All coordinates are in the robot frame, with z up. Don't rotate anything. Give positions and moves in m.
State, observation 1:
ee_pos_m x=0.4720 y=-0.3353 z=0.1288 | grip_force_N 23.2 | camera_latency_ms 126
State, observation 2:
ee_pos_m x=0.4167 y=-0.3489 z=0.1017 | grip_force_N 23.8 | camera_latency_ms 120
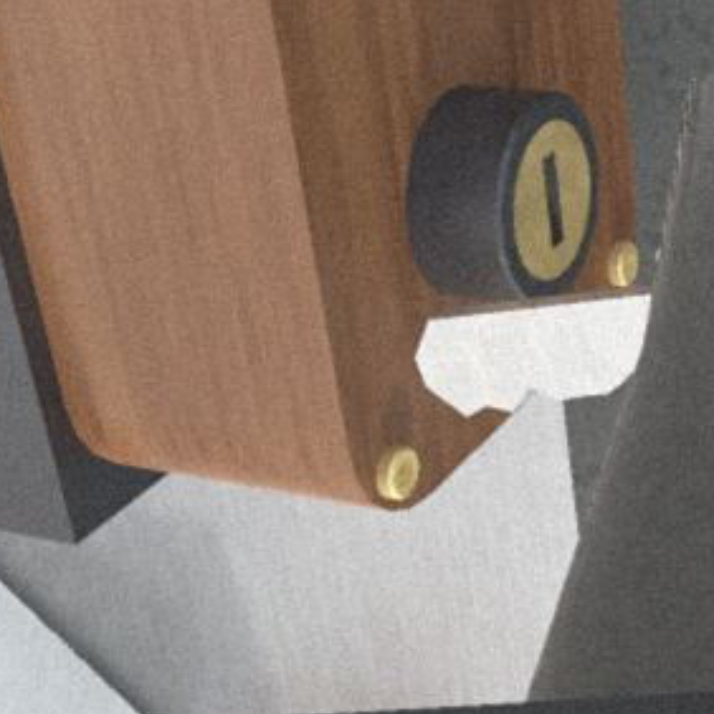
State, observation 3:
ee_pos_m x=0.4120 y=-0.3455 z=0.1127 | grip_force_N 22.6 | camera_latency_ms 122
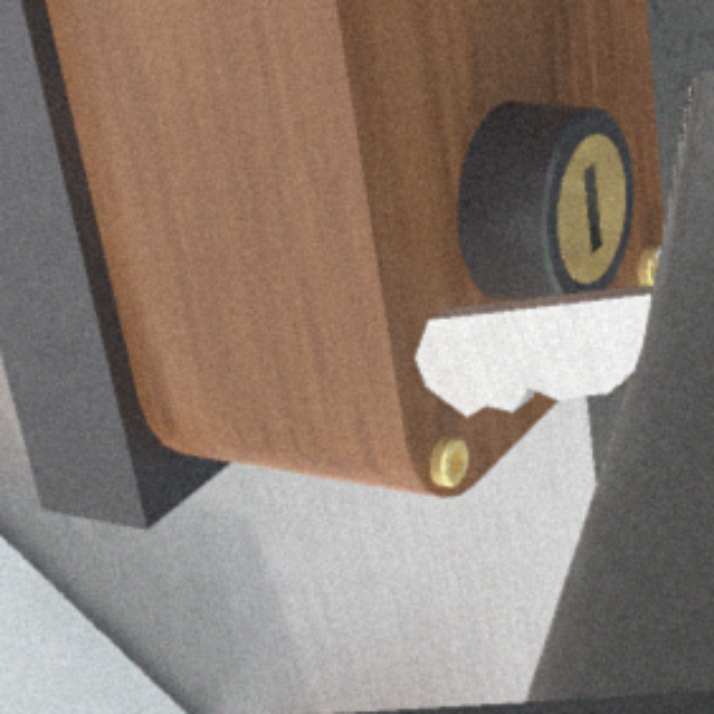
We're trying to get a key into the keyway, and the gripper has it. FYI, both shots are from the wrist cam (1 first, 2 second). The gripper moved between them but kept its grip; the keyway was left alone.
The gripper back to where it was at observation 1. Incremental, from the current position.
x=0.0600 y=0.0102 z=0.0161
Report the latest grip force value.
22.6 N
